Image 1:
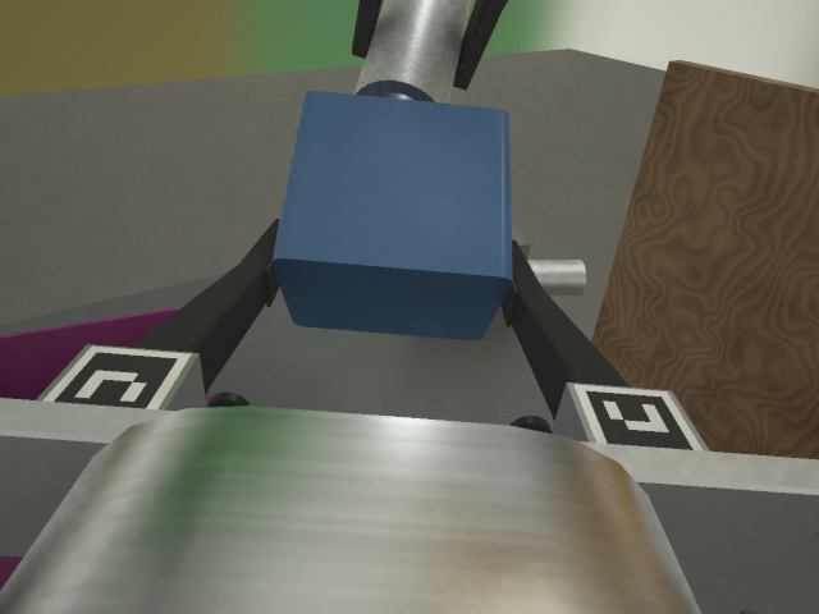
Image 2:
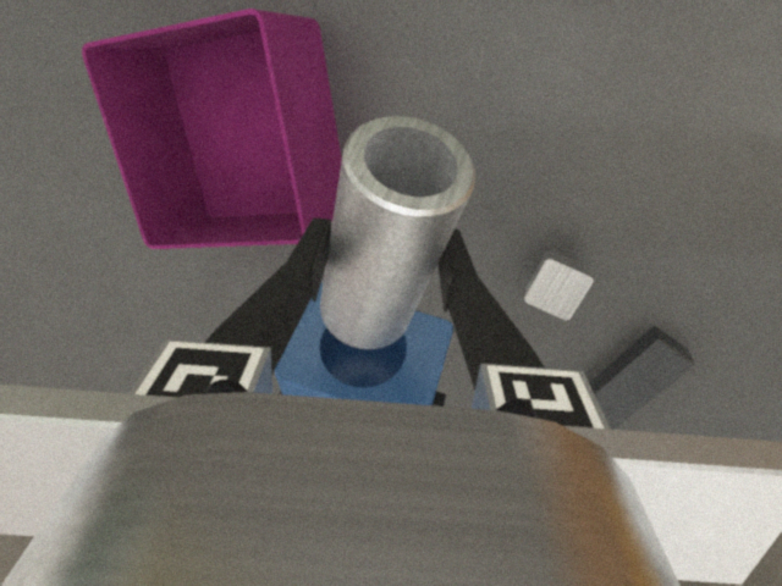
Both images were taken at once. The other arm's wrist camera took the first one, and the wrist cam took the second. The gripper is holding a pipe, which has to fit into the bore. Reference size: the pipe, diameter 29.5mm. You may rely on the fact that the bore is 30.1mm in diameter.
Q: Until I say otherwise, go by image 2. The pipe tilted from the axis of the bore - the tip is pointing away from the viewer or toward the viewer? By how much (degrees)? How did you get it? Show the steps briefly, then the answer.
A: Tip at (366, 307)
50 mm back along its center line: (397, 206)
If it were straight, that would be at (369, 206)
The difference has a component of 2.3 px away from the viewer
At about 3.22 px/mm, that's 2.3 / 3.22 = 0.7 mm
Its back end leans asin(0.7 / 50) = 1° that way, so its tip points toward the viewer
So: toward, 1°
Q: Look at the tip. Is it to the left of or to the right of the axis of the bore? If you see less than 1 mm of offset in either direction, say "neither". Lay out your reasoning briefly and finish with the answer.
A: Tip at (366, 307), bore at (363, 346)
Gap along the axis ≈ 16.8 mm
Pushed straight in, it lands at (365, 330)
Its miss has a component of 1.5 px to the right
Scale that way ≈ 2.87 px/mm
Offset = 1.5 / 2.87 = 0.5 mm
So: neither
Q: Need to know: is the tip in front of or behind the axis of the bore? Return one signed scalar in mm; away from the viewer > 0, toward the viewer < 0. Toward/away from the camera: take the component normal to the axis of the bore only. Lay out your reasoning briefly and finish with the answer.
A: Image 2: tip at (366, 307), bore at (363, 346)
Image 1: tip at (396, 120), bore at (398, 151)
Let g be the gap along the axis, d the offset away from image 2's camera, and s the offset to the right in image 2
s ≈ 0.5 mm
In image 2 it looks 12.4 mm out along the axis: 0.42 g + 0.91 d = 12.4
In image 1 it looks 9.2 mm out along the axis: 0.77 g - 0.61 d - 0.19 s = 9.2
Solving: g = 16.7 mm, d = 5.9 mm
So: 5.9
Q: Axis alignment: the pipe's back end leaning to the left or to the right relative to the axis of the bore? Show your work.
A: Tip at (366, 307)
50 mm back along its center line: (397, 206)
If it were straight, that would be at (369, 206)
The difference has a component of 28.2 px to the right
At about 4.17 px/mm, that's 28.2 / 4.17 = 6.8 mm
Its back end leans asin(6.8 / 50) = 8° that way, so its tip points to the left
So: right
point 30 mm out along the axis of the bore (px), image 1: (404, 74)
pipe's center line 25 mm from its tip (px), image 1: (411, 66)
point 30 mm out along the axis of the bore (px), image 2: (364, 303)
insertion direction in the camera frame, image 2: [-0.06, 0.51, 0.86]
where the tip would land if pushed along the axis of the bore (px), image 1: (392, 164)
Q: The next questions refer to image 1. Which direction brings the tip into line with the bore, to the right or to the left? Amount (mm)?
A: right, 1.2 mm
